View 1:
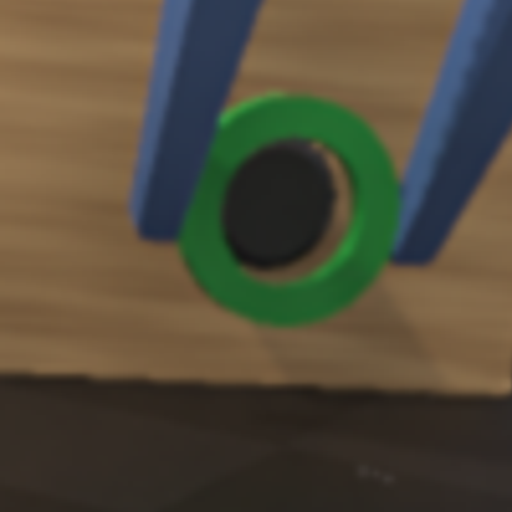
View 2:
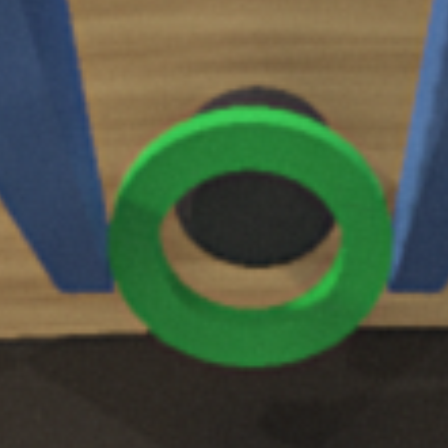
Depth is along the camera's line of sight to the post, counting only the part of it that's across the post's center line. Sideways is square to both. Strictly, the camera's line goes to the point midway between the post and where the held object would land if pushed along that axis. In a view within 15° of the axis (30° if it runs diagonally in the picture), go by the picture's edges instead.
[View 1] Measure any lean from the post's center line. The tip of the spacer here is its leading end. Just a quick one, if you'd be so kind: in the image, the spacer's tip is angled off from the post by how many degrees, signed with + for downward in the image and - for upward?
+2.8°
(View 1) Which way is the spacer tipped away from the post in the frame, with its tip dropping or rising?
dropping
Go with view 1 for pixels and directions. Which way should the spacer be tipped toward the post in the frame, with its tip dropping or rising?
rising
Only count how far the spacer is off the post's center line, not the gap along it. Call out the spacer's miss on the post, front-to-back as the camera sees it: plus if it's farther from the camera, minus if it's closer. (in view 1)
-0.7 mm
